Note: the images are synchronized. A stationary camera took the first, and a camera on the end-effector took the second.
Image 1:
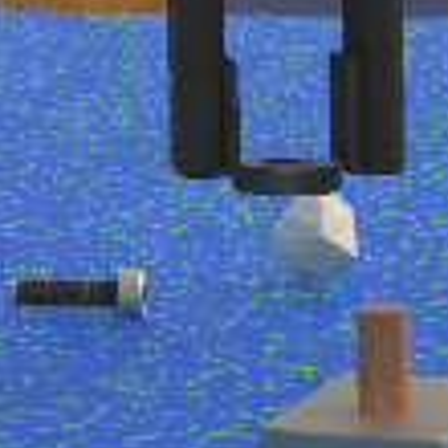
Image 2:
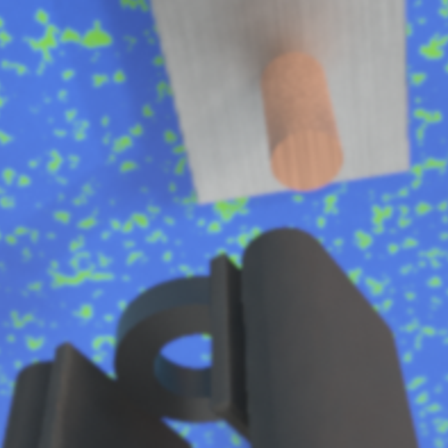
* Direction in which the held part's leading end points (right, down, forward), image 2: [-0.02, -0.69, 0.72]
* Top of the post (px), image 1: [382, 307]
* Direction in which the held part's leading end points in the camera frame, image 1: [0.00, 1.00, 0.02]
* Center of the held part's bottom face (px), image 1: [286, 190]
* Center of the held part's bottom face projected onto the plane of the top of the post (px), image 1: [288, 308]
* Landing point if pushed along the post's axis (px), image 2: [195, 219]
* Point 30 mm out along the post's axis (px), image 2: [345, 374]
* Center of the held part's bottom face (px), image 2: [199, 336]
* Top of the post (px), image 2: [307, 161]
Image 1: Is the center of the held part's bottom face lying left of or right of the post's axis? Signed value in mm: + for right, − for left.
-14
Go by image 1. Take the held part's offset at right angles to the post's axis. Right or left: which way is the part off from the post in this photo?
It's off to the left.
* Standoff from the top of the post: 18 mm
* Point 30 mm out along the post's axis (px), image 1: [379, 111]
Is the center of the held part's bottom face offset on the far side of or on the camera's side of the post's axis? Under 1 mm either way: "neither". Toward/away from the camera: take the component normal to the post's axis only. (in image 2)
Far side
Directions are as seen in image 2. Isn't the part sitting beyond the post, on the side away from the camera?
Yes
